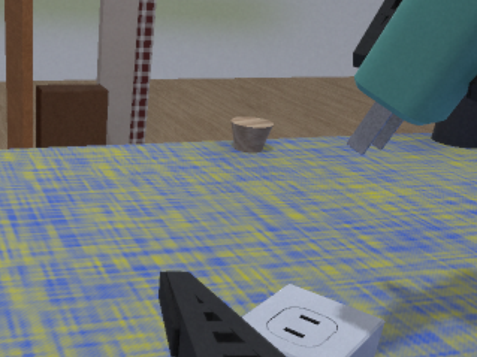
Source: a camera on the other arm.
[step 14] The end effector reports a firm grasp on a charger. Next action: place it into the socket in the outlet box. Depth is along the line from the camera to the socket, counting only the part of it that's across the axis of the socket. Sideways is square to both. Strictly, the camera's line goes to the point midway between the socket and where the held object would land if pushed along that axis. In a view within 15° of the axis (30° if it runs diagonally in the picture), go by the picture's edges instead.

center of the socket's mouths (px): [302, 326]
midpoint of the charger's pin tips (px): [364, 147]
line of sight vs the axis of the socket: 60°
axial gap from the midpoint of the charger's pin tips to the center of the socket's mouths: 67.9 mm
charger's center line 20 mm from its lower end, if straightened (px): [379, 84]
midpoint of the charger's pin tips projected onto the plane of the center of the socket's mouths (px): [320, 323]
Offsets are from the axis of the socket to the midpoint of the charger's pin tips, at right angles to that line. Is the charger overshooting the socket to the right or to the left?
right
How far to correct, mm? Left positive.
6.0 mm
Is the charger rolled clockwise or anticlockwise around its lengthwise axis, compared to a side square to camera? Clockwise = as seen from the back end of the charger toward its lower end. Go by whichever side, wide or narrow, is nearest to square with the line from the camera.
clockwise
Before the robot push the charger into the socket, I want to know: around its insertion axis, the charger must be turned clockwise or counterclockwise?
Counterclockwise
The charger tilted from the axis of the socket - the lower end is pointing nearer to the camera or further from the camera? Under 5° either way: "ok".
further
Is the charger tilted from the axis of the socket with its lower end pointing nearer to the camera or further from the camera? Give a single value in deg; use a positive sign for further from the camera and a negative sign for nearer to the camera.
7
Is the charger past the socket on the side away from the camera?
Yes
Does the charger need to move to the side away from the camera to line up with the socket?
No
